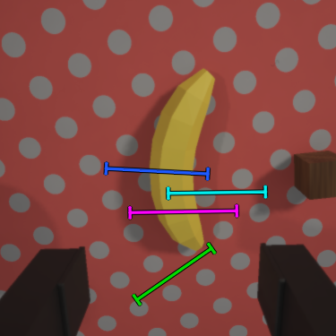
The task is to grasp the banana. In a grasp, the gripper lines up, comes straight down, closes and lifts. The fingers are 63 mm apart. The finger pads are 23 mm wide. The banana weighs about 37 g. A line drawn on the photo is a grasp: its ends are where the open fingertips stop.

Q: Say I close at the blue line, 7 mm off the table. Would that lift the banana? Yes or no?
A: Yes
